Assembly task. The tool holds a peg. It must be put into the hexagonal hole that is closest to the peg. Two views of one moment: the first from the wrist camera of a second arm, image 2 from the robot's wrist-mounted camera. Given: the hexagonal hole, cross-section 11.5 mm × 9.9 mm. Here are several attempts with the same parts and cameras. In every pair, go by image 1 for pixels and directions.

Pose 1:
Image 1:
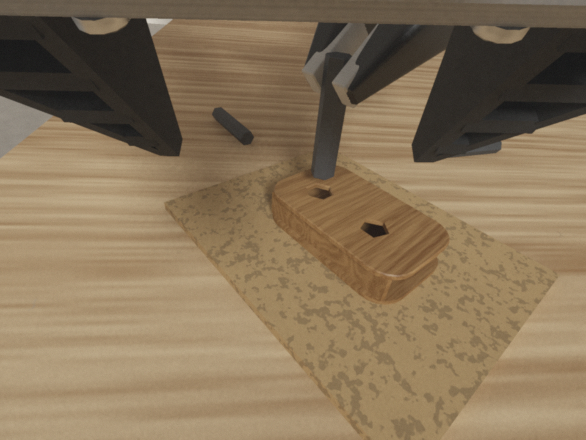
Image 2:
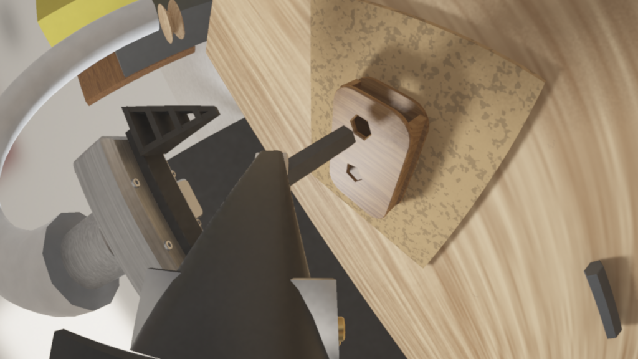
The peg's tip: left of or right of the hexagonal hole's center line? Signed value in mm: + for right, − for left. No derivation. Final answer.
0.0

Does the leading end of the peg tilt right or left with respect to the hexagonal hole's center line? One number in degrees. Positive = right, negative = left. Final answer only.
0.0

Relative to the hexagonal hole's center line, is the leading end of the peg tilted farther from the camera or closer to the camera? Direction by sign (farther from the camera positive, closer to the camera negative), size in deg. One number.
0.0
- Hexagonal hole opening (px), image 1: [319, 190]

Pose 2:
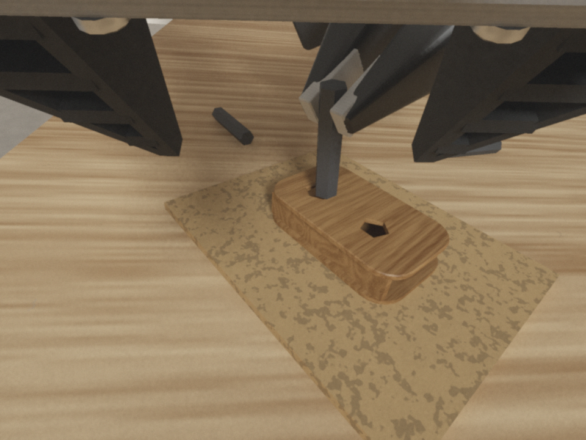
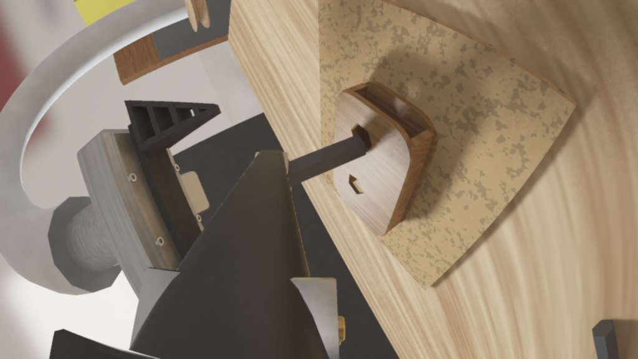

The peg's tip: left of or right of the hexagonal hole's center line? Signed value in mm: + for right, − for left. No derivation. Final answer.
2.6

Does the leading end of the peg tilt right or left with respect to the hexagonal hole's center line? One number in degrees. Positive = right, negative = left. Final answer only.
4.2

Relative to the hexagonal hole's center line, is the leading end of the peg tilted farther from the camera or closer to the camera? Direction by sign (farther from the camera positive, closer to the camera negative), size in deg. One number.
5.0
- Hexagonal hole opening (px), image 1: [319, 190]

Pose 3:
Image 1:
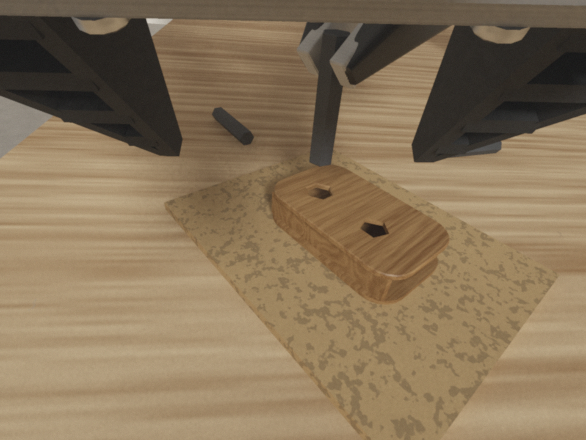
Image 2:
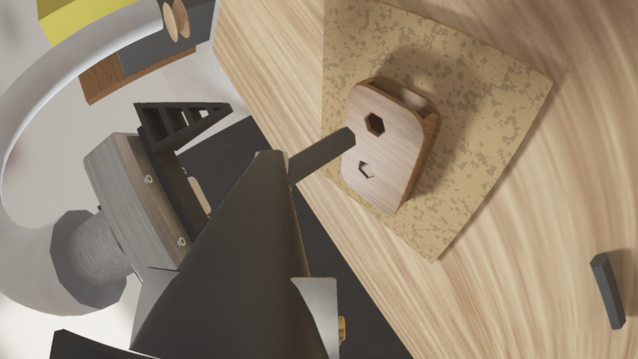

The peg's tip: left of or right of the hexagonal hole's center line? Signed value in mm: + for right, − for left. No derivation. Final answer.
-1.6

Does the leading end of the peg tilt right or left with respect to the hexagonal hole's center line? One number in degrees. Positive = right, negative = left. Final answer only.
0.6

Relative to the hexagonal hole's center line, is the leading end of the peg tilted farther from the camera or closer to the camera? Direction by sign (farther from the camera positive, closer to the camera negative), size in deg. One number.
0.8
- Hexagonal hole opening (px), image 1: [319, 190]

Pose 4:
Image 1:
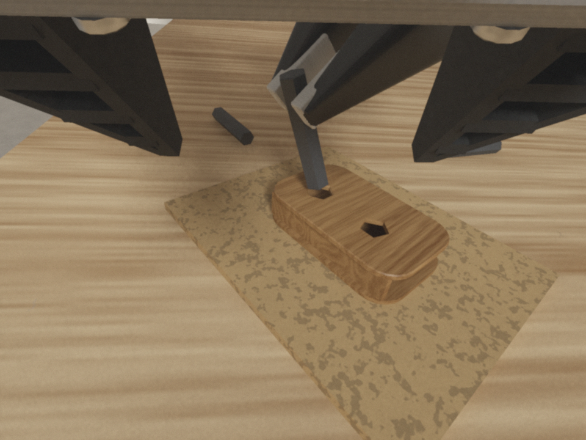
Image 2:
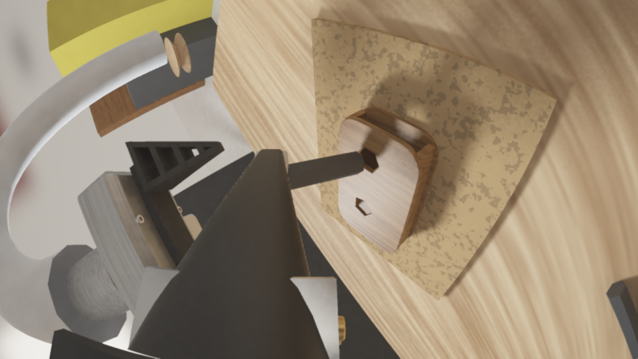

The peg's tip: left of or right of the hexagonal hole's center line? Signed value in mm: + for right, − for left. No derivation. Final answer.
-1.2

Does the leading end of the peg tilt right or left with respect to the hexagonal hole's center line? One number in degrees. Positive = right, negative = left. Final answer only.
17.7

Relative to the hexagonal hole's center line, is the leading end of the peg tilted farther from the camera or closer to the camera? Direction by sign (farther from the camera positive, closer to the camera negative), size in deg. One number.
4.2
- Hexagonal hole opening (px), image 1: [319, 190]

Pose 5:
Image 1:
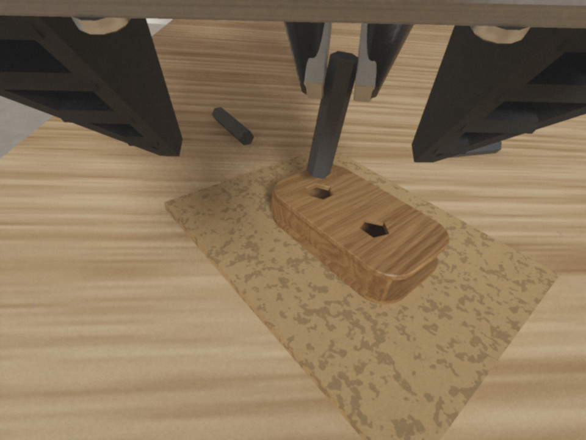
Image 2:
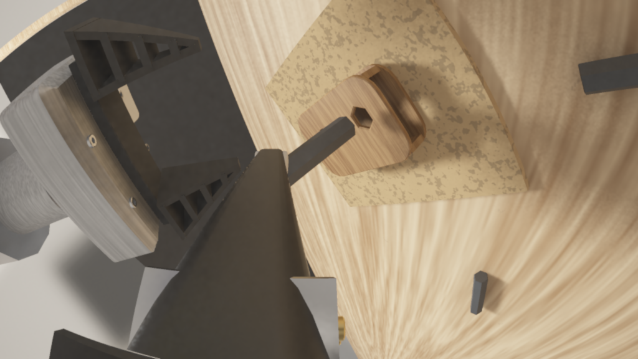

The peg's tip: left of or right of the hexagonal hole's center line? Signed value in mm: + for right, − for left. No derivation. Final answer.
-1.7

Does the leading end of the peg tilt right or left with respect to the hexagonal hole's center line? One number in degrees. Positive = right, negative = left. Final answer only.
-4.4

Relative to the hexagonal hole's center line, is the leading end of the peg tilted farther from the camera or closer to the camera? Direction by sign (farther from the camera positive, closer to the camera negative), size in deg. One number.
4.0
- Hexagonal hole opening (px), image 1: [319, 190]

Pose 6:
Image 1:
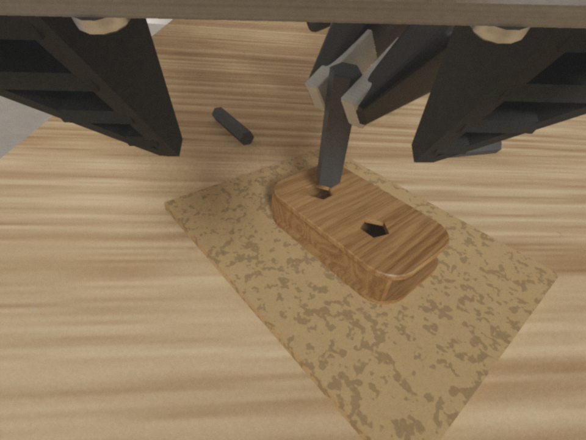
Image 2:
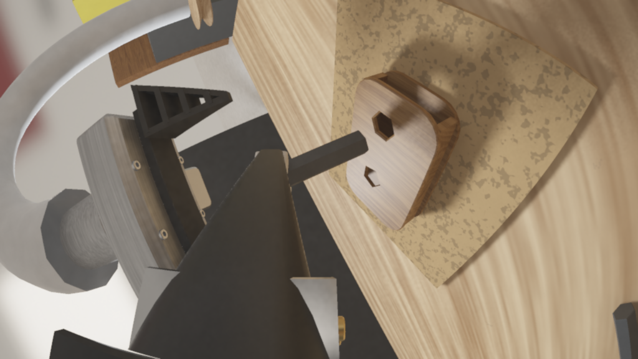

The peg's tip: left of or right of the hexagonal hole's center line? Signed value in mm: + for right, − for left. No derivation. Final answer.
2.7

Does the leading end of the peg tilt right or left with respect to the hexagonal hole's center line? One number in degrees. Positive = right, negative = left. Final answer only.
0.2

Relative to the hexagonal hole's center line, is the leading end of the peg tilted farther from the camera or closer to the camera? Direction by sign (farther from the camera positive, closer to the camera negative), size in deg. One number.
12.7
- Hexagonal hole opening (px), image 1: [319, 190]
